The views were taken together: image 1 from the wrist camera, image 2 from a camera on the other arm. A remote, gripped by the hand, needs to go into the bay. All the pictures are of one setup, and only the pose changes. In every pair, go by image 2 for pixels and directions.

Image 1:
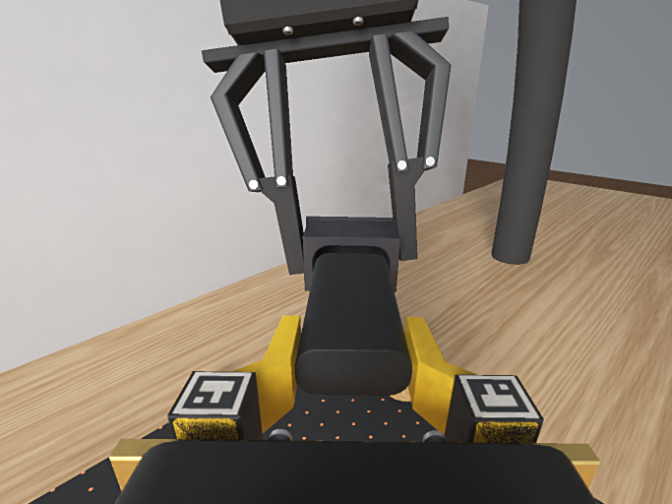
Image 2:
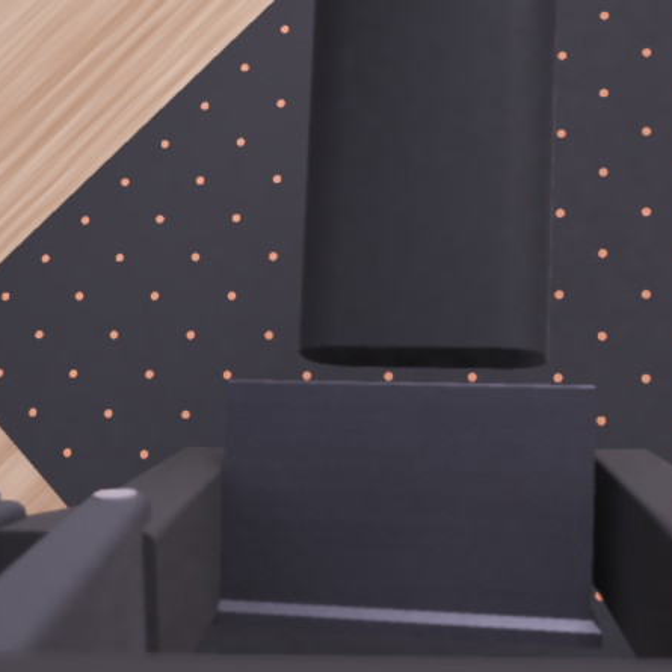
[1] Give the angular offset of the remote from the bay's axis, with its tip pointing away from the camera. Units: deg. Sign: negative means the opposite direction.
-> 0
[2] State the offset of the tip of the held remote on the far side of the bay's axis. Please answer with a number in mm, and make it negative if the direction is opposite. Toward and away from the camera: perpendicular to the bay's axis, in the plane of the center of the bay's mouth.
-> 0.0
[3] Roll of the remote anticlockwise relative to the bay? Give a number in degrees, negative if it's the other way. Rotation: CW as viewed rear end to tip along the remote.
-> 0
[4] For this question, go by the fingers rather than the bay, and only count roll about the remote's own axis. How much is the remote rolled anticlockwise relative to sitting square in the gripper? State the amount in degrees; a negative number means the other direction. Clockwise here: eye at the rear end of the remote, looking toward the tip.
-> 0
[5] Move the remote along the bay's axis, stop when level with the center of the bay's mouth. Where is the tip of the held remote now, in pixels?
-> [421, 396]

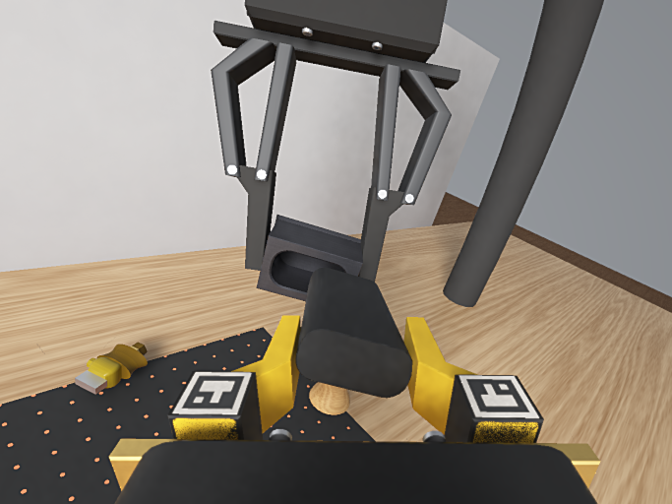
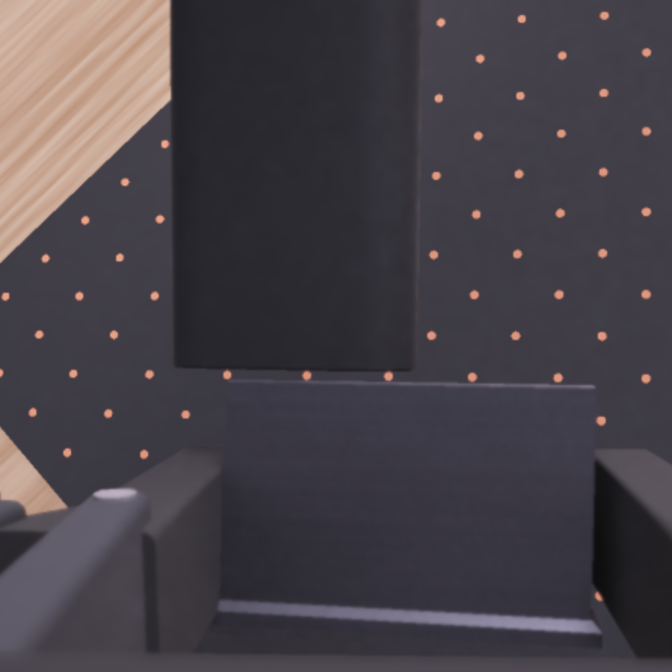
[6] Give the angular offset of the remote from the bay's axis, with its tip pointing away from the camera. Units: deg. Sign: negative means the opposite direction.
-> 10
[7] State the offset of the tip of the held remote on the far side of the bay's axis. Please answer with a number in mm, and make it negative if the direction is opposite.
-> 4.3
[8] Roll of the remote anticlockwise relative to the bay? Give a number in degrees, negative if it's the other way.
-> 0
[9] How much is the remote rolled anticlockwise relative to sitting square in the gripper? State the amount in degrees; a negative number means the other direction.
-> -16
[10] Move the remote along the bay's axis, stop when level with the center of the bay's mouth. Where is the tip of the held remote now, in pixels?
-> [294, 393]

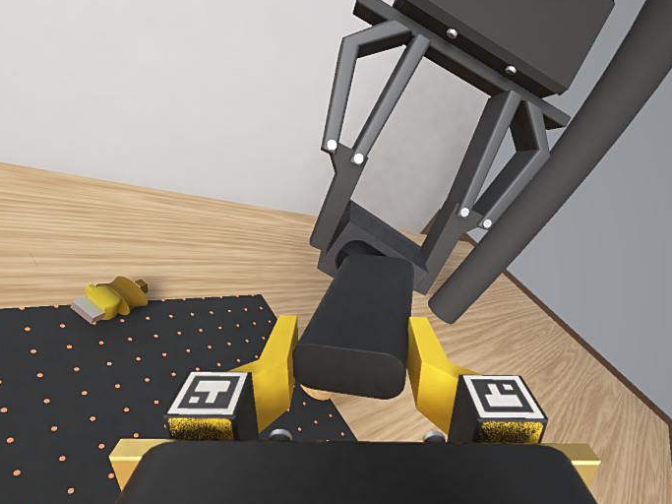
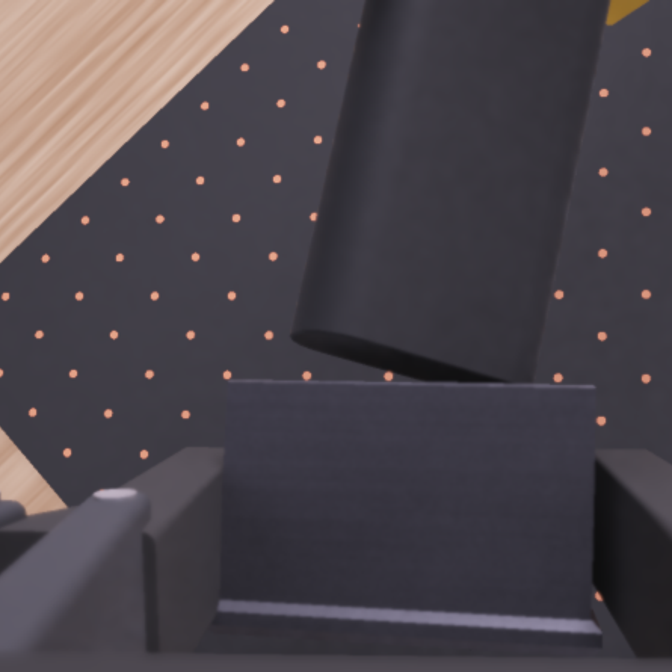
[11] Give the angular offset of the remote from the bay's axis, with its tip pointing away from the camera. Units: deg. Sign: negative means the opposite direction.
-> -1
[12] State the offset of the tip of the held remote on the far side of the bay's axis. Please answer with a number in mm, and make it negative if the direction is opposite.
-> -2.1
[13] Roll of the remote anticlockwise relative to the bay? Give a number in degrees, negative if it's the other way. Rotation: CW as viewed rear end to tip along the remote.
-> 33
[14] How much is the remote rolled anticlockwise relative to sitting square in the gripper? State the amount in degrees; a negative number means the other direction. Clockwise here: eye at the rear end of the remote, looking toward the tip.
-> 0
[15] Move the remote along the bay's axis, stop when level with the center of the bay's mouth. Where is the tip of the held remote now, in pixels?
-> [411, 394]

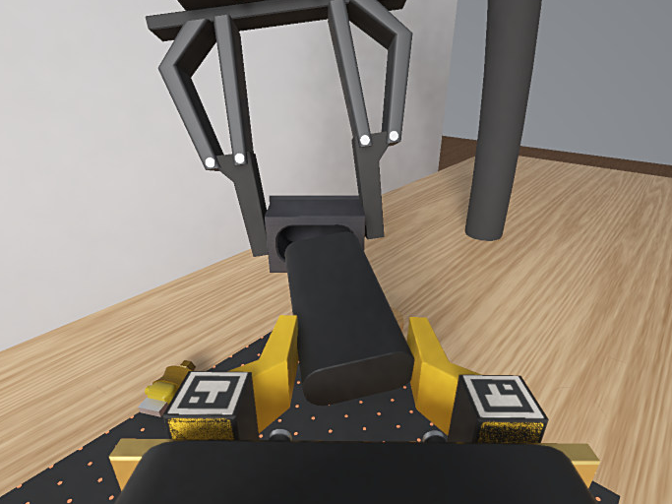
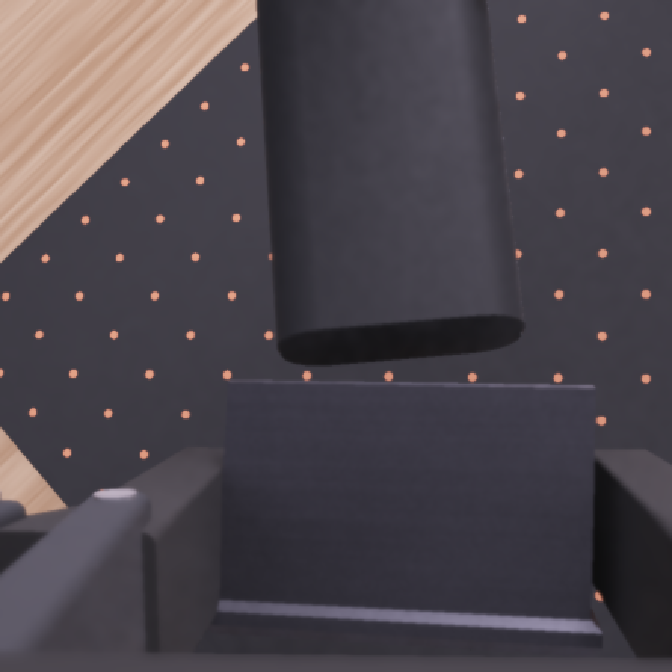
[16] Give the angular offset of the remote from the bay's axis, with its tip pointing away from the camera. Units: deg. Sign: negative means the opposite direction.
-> -8
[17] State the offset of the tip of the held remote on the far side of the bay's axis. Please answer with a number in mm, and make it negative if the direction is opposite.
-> 0.8
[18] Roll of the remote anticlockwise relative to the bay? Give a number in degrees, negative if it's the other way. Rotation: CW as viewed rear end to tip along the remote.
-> 8
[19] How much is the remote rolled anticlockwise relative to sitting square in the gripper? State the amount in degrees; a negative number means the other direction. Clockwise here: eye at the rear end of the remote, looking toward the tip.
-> 7
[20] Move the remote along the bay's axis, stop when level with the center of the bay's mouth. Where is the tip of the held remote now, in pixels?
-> [399, 395]

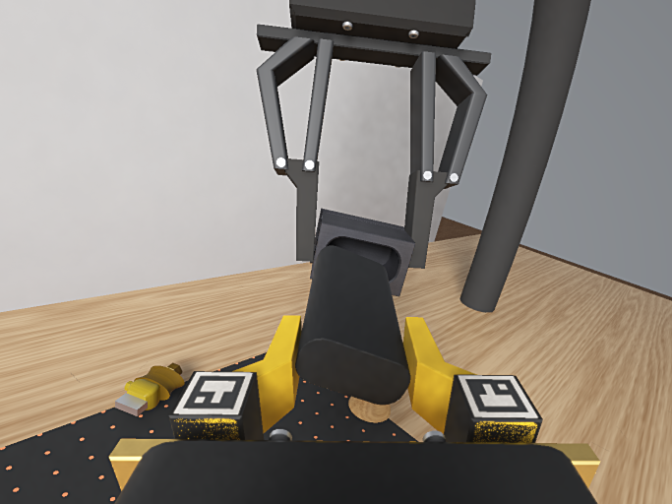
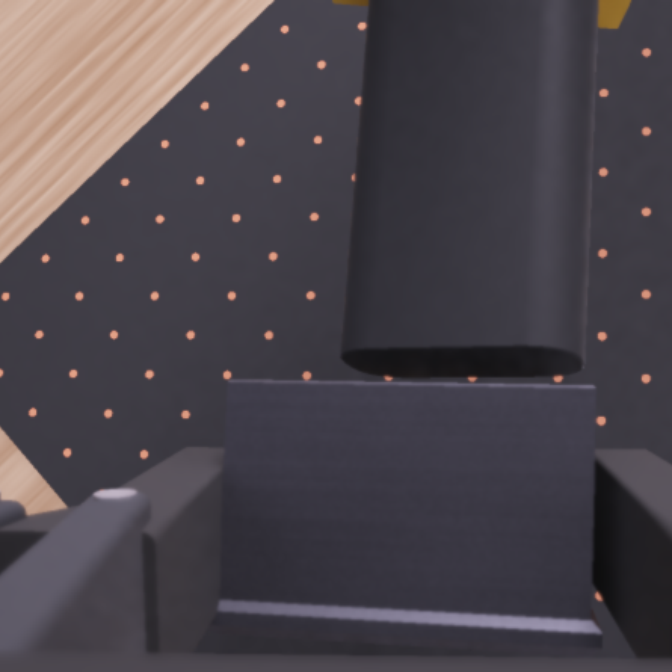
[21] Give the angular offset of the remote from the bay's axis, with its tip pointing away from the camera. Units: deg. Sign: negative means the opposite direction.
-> -5
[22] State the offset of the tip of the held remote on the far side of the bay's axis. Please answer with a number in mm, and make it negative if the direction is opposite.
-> 3.5
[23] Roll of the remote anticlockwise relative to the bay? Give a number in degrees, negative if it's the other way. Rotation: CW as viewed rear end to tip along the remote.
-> -10
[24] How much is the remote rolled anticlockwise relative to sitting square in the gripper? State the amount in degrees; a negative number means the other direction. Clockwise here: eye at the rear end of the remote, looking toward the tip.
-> -22
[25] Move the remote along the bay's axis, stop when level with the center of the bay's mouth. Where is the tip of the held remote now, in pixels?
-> [458, 400]
